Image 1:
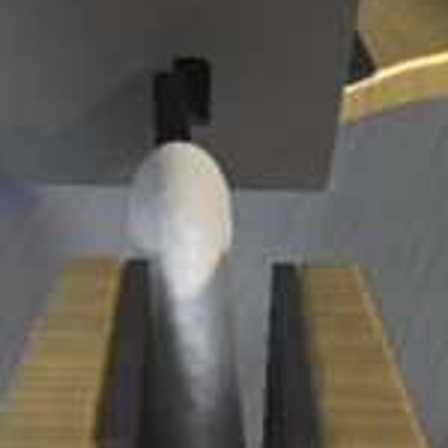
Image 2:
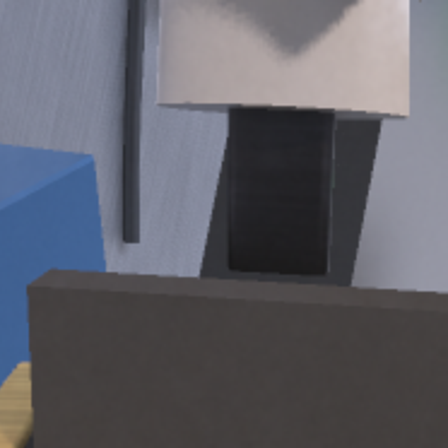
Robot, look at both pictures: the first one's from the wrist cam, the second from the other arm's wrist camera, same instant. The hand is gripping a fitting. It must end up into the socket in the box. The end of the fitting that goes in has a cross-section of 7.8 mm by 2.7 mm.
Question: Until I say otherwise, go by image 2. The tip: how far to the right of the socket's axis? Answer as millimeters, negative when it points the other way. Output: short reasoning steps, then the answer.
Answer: Tip at (278, 272), socket at (274, 285)
Gap along the axis ≈ 1.0 mm
Pushed straight in, it lands at (278, 286)
Its miss has a component of 3.3 px right
Scale that way ≈ 13.16 px/mm
Offset = 3.3 / 13.16 = 0.3 mm
=> 0.3

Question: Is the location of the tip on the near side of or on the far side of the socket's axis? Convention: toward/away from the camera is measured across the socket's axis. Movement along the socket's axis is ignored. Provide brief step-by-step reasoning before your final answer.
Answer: Image 2: tip at (278, 272), socket at (274, 285)
Image 1: tip at (169, 103), socket at (191, 93)
Let g be the gap along the axis, d the offset away from image 2's camera, and s the offset to the right in image 2
s ≈ 0.3 mm
In image 2 it looks 1.0 mm out along the axis: 1.0 g - 0.02 d = 1.0
In image 1 it looks -1.7 mm across the axis (right is positive): -0.98 d - 0.19 s = -1.7
Solving: g = 1.0 mm, d = 1.7 mm
=> far side

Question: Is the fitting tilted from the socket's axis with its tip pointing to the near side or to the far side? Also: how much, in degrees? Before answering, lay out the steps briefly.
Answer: Tip at (278, 272)
10 mm back along its center line: (281, 127)
If it were straight, that would be at (283, 129)
The difference has a component of 2.4 px to the near side
At about 2.55 px/mm, that's 2.4 / 2.55 = 0.9 mm
Its rear end leans asin(0.9 / 10) = 5° that way, so its tip points to the far side
=> 5° to the far side
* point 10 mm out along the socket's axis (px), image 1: (188, 198)
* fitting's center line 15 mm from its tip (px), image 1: (183, 264)
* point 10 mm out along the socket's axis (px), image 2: (279, 139)
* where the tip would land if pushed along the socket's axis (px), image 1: (170, 93)
